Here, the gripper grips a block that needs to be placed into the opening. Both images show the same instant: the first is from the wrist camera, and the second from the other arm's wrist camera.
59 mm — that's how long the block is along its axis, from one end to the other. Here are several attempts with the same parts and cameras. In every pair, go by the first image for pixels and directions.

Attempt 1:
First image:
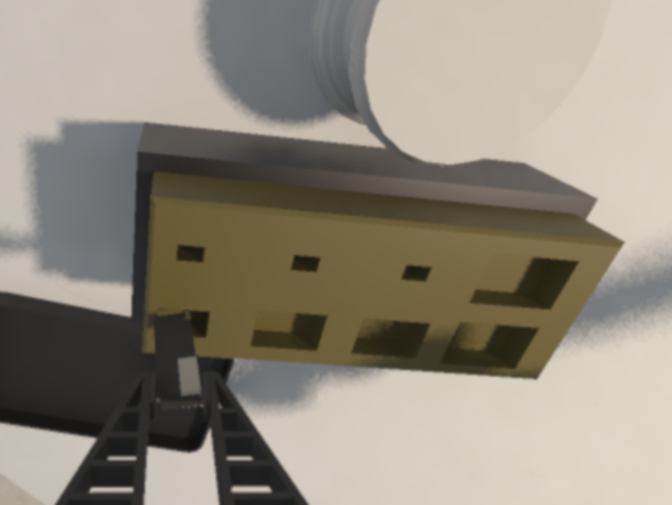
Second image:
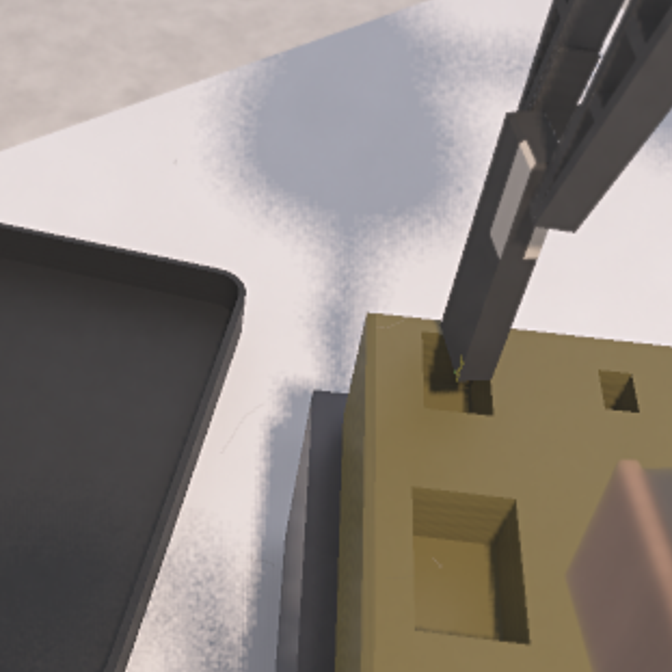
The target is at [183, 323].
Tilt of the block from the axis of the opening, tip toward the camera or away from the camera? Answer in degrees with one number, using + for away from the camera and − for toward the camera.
-0.3
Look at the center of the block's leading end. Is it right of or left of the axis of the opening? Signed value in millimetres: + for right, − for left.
-5
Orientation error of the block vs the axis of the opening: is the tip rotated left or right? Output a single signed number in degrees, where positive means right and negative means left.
-3.1

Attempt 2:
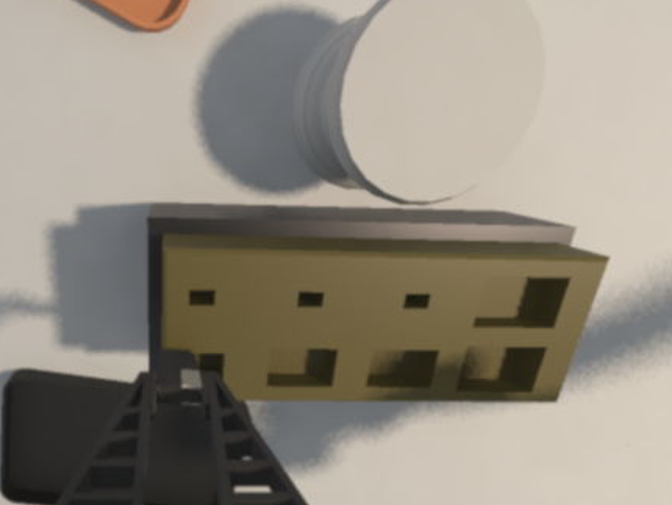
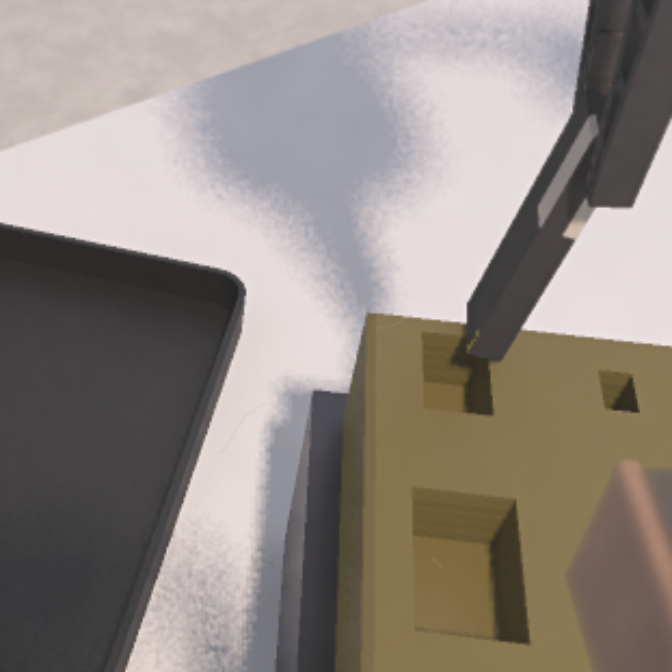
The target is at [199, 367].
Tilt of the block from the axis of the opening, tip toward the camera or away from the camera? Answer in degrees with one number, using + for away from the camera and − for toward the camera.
9.5
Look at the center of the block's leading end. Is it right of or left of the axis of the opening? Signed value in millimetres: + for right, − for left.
-11
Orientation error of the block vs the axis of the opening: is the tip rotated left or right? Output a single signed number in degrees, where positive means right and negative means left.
-1.0

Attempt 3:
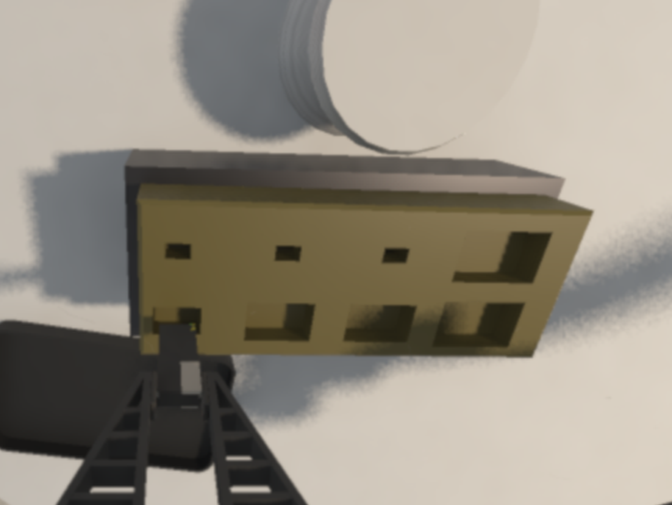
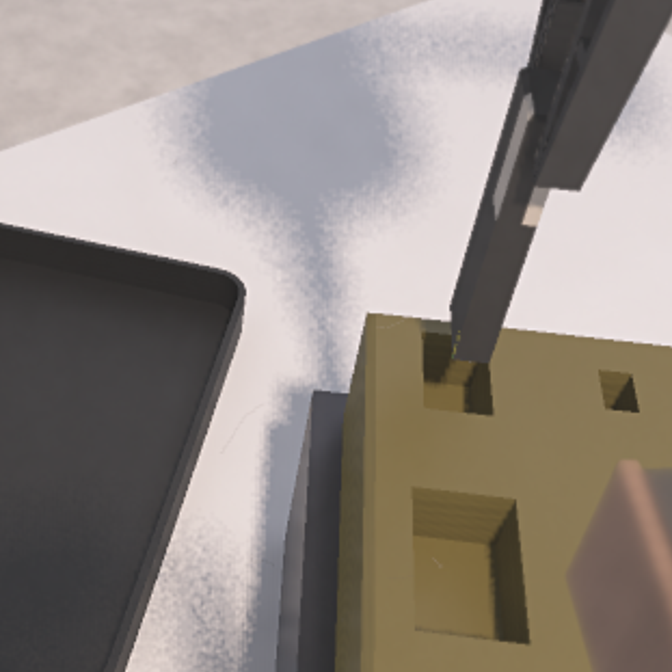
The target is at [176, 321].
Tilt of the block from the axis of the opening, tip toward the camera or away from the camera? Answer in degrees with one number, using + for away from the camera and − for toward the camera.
0.0
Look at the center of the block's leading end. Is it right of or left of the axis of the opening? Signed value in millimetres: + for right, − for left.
0
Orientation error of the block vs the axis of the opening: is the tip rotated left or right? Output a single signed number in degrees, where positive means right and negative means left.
0.0

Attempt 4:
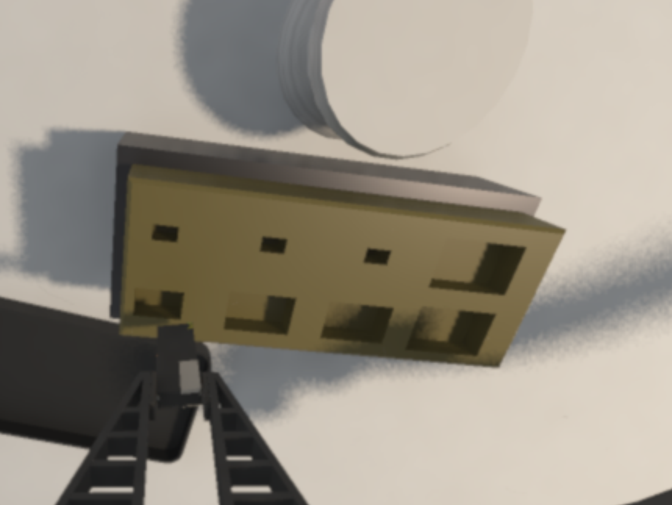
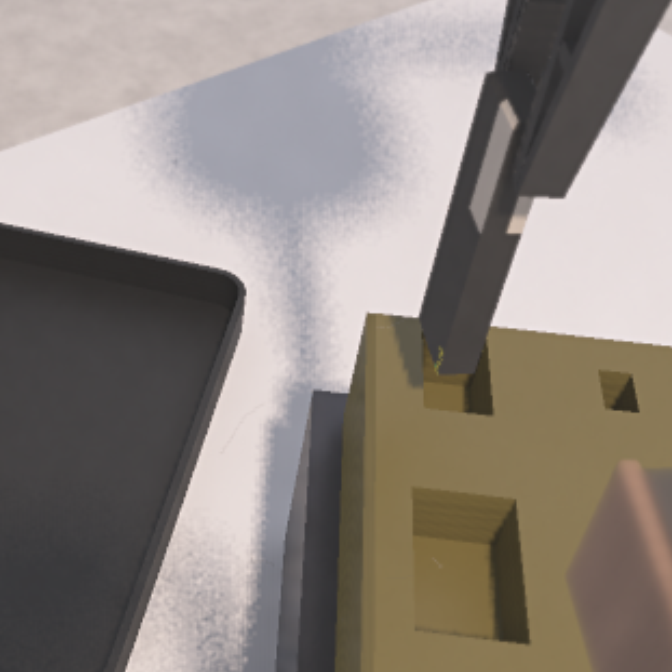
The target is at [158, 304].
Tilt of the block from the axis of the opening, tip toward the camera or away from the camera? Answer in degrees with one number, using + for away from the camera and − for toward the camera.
0.0
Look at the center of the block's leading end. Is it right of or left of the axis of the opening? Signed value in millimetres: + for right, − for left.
8
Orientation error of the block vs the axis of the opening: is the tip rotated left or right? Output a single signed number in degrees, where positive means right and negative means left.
-0.5
